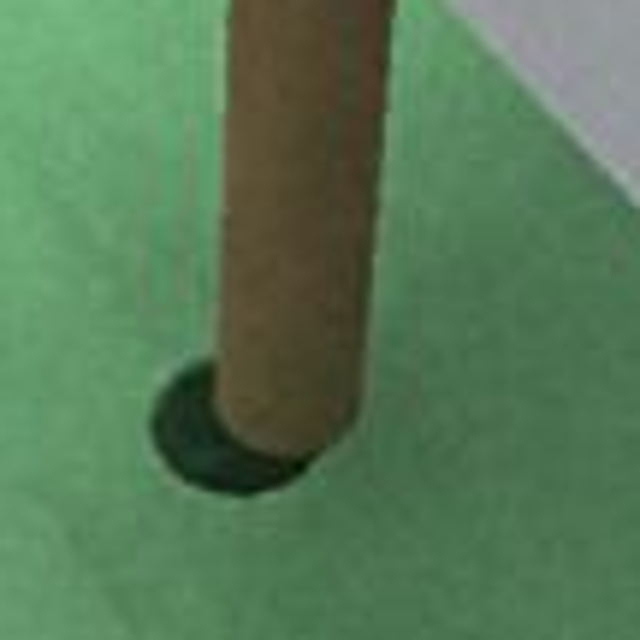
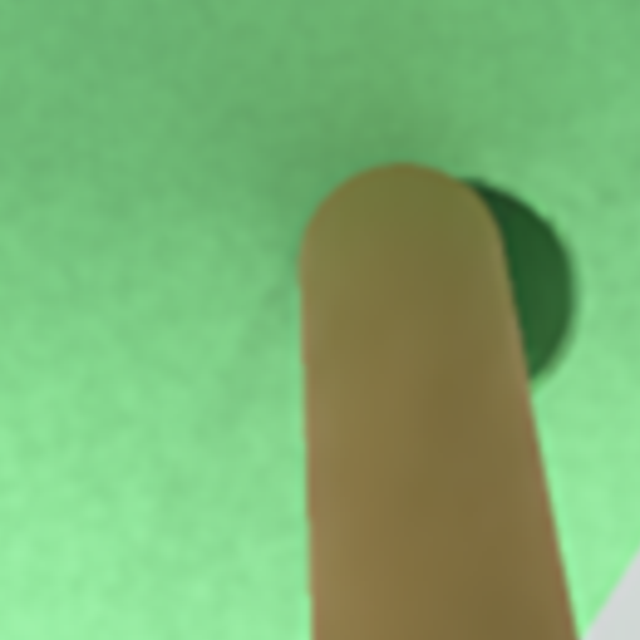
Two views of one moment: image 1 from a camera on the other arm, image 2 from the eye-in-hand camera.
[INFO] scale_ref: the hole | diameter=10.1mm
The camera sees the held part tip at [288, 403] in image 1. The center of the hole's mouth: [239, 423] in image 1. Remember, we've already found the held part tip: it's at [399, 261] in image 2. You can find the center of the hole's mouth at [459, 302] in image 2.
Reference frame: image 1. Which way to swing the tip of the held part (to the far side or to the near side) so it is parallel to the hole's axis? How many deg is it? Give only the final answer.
far side, 1 degree
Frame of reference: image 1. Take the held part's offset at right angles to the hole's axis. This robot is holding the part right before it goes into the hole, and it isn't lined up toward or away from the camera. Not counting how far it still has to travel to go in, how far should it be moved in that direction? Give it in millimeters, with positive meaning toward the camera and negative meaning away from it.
+1 mm
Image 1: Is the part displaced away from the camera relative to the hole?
Yes
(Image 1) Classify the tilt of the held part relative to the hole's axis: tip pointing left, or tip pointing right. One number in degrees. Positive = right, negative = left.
-1
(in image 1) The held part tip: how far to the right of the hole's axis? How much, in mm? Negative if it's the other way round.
3
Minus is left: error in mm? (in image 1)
3 mm
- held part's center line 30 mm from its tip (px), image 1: [308, 46]
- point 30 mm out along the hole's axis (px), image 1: [247, 74]
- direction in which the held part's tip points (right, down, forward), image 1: [-0.03, 0.67, 0.74]
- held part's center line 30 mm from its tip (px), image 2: [431, 537]
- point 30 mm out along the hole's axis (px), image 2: [520, 584]
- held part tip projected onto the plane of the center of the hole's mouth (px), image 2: [399, 259]
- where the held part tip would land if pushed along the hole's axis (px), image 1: [288, 405]
